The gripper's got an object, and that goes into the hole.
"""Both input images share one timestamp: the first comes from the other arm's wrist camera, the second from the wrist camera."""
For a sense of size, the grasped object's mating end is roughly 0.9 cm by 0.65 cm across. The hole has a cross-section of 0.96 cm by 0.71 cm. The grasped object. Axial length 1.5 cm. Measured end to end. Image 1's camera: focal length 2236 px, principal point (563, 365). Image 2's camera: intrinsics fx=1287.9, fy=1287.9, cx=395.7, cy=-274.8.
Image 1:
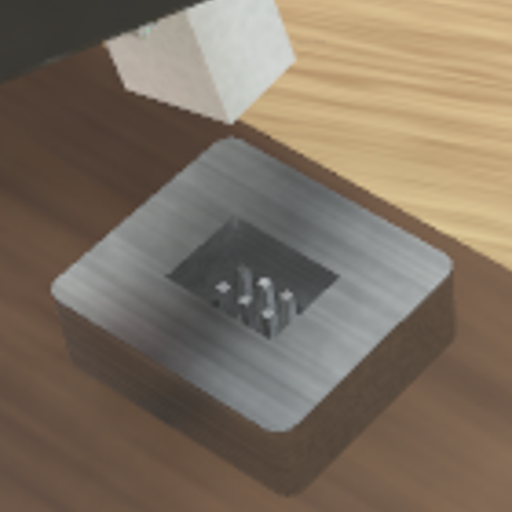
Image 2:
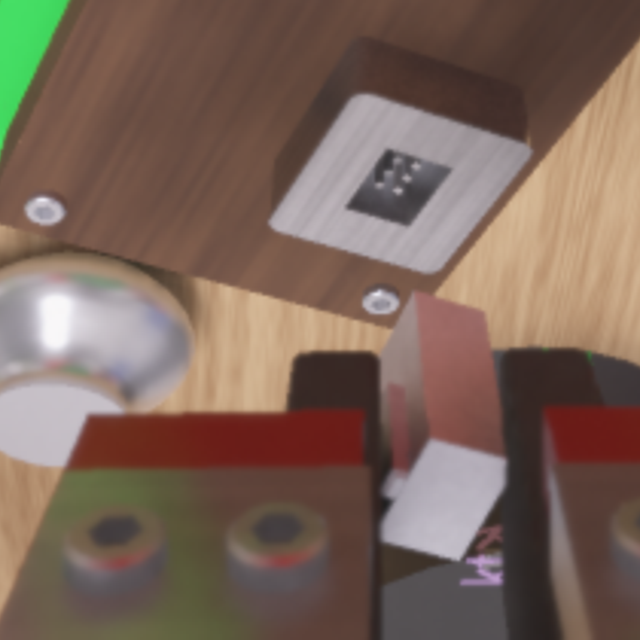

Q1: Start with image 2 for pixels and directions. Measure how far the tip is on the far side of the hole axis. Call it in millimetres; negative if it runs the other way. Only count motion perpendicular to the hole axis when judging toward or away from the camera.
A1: -1
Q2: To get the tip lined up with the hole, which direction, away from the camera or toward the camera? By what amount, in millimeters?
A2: Away, 1 mm
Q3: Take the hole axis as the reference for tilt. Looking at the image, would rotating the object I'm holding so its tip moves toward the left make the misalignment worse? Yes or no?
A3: Yes
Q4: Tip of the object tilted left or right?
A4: Left
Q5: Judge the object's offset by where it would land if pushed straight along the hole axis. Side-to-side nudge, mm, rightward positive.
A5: -2 mm
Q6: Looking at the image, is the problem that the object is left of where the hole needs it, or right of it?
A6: It's right of it.
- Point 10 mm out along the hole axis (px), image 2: (400, 282)
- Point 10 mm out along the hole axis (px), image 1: (236, 174)
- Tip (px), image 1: (212, 78)
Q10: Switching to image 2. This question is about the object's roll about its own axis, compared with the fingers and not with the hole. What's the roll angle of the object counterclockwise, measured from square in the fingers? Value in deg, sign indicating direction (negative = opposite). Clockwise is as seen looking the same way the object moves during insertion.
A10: -23
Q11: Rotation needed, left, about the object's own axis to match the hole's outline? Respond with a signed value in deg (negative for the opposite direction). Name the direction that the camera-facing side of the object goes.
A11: -2
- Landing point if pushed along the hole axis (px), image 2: (420, 178)
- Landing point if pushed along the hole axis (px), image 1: (240, 250)
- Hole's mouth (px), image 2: (398, 188)
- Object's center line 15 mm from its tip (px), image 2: (444, 497)
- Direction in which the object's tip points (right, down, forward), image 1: [0.20, 0.67, 0.71]
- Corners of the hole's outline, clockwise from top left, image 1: (165, 276), (234, 215), (340, 276), (272, 341)
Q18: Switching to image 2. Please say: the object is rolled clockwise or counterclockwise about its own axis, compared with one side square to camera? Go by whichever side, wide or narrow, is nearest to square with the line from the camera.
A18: Clockwise
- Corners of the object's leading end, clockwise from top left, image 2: (414, 287), (484, 308), (441, 384), (372, 365)
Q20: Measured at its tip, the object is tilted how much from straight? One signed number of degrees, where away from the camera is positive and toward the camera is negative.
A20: +12°
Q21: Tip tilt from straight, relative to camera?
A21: 12° away from the camera.
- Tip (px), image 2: (427, 337)
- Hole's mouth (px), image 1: (252, 276)
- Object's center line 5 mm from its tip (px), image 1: (187, 15)
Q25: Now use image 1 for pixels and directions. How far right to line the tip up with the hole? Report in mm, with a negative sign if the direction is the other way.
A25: 1
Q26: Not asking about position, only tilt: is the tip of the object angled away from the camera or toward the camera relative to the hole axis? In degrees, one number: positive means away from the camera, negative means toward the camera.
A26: -7
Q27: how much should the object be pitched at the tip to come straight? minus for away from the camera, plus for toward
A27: -7°
